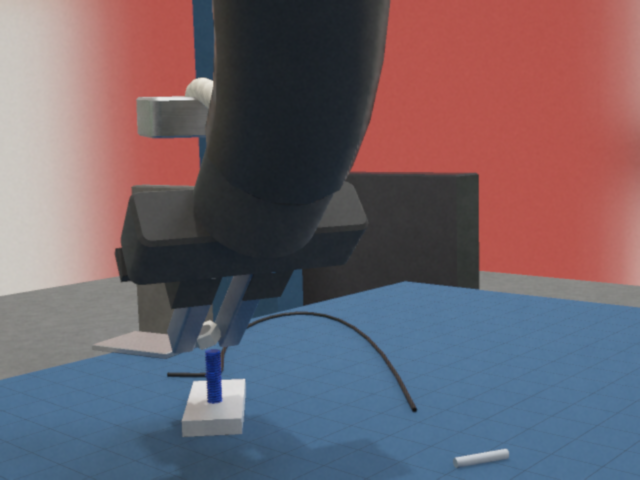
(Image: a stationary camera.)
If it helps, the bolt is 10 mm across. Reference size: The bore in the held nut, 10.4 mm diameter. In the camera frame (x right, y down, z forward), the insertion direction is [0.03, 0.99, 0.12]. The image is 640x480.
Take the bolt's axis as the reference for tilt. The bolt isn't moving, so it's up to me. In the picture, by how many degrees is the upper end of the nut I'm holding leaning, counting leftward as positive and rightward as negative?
22°

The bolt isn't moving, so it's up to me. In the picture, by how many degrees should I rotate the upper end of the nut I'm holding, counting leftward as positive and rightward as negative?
-22°

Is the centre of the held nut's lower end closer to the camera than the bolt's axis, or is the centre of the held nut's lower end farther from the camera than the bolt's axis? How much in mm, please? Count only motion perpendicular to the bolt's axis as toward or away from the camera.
Can't tell exactly from this view: somewhere between 3.0 mm farther and 14.0 mm farther. I'd look again from closer, or from another side.

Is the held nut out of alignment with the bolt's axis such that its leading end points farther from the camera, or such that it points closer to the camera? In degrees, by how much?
farther, 20°

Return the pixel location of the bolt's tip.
x=212, y=350

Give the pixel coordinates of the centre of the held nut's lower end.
x=208, y=340

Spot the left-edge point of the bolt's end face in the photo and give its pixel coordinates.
x=204, y=351

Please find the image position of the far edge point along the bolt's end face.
x=212, y=349

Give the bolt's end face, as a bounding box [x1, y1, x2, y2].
[204, 348, 220, 352]

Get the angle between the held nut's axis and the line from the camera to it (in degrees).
60°

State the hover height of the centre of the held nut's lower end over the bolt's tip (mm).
5.6 mm

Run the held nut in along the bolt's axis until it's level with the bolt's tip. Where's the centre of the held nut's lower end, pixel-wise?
x=209, y=349

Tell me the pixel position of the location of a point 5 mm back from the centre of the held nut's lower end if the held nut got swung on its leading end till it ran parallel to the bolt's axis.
x=208, y=332
